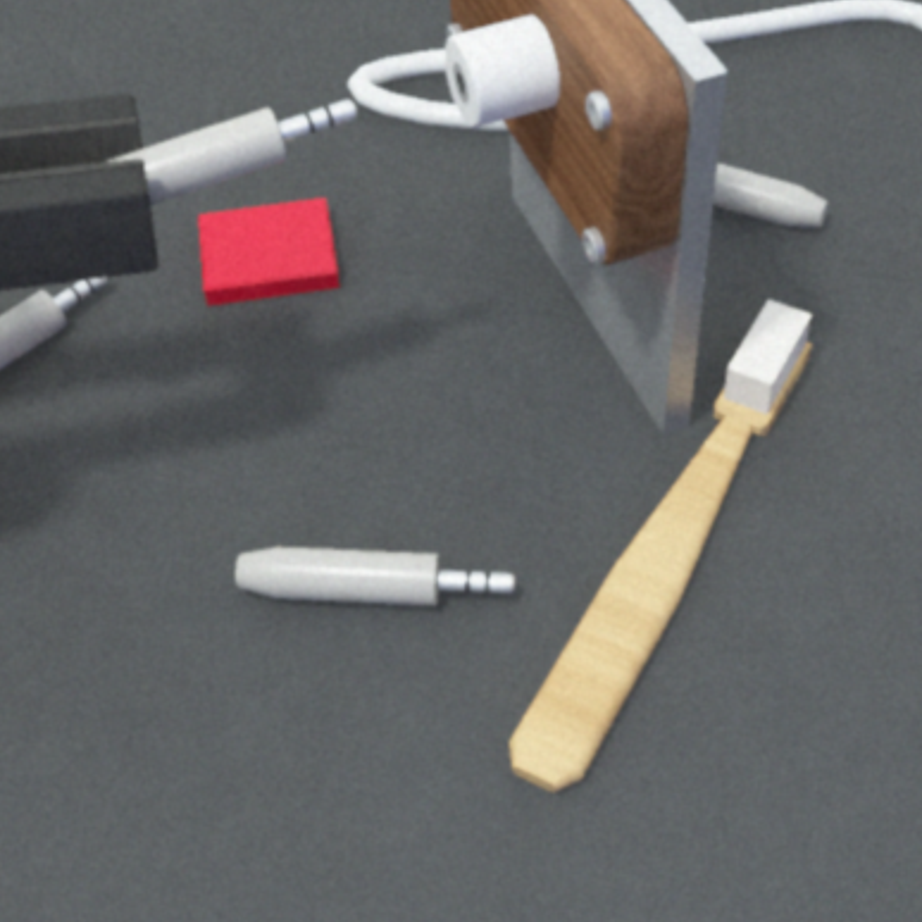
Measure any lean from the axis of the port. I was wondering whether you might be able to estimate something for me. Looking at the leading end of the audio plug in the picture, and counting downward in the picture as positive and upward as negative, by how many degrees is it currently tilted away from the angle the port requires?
-3°
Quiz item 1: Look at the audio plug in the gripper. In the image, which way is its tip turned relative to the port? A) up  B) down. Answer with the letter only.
A
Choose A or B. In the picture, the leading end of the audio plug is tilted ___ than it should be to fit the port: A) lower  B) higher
B
